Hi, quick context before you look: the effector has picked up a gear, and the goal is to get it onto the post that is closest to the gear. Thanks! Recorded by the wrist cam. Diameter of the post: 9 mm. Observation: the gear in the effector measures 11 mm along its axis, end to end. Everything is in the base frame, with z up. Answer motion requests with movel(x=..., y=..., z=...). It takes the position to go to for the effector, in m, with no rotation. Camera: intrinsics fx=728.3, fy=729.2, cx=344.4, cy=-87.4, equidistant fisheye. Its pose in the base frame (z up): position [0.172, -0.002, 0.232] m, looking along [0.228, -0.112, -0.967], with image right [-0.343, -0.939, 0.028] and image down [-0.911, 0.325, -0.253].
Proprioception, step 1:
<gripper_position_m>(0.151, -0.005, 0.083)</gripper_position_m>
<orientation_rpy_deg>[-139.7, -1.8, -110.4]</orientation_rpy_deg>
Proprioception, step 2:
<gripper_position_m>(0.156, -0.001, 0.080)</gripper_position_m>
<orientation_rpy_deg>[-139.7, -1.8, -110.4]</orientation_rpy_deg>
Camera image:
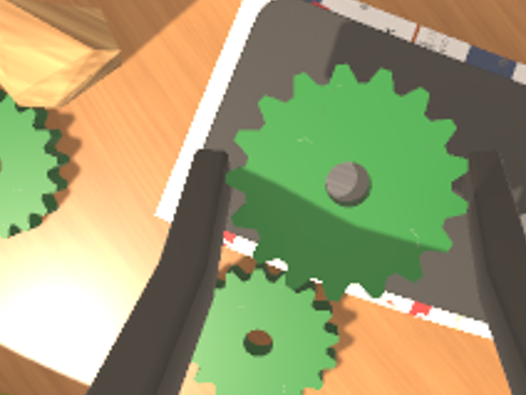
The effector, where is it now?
(0.156, -0.001, 0.080)
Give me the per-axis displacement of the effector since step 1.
(0.005, 0.004, -0.003)
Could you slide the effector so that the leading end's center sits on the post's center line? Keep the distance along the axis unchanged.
movel(x=0.157, y=0.001, z=0.080)
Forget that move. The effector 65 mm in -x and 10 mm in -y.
movel(x=0.091, y=-0.011, z=0.080)
